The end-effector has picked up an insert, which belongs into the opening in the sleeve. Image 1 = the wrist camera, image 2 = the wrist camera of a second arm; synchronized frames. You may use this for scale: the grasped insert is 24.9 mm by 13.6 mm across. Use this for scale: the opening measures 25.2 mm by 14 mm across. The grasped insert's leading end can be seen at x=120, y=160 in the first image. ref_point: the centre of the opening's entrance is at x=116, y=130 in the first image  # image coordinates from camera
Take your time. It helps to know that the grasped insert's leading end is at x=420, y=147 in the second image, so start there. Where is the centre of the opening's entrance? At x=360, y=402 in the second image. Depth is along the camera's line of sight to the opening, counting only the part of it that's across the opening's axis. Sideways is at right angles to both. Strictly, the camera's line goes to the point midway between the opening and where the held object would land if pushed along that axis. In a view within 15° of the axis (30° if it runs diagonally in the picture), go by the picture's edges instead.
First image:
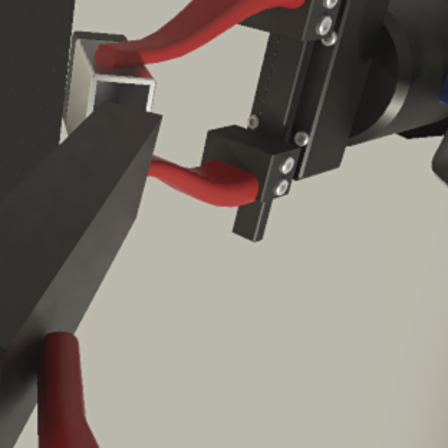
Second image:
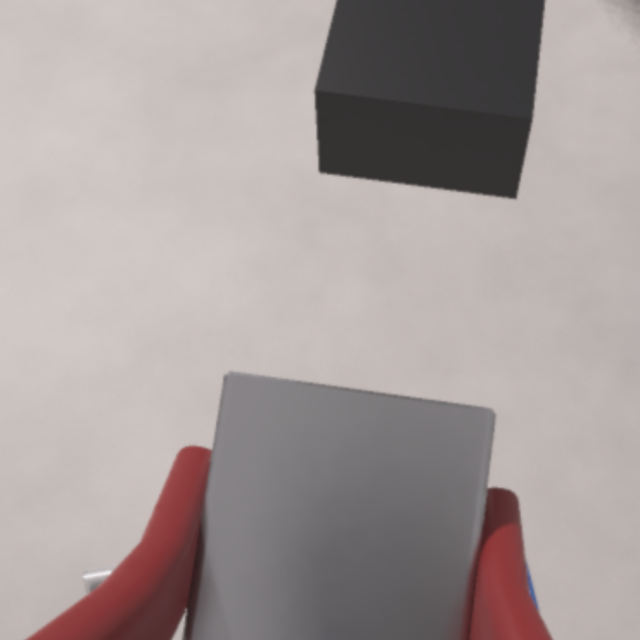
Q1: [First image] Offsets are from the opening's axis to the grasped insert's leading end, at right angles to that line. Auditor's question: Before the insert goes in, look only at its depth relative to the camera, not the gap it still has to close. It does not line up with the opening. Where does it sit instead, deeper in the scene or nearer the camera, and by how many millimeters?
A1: Nearer the camera, 4 mm
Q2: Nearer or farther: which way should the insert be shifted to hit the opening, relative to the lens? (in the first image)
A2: Farther
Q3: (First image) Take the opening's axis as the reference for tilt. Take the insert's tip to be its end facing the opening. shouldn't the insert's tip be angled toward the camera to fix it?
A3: yes
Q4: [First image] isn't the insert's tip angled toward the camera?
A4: no
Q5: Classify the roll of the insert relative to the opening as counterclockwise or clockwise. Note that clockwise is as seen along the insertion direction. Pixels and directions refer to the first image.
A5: clockwise
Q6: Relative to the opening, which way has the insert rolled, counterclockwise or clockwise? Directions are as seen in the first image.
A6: clockwise
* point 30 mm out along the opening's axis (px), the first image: x=134, y=170
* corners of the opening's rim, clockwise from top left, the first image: x=97, y=80, x=150, y=84, x=134, y=177, x=84, y=173
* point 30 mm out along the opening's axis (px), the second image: x=396, y=145
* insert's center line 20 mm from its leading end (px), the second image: x=440, y=30
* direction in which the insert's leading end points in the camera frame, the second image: [-0.13, 0.88, -0.46]
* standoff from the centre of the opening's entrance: 32 mm
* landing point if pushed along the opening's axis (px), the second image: x=384, y=411
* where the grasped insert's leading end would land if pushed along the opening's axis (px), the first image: x=103, y=118
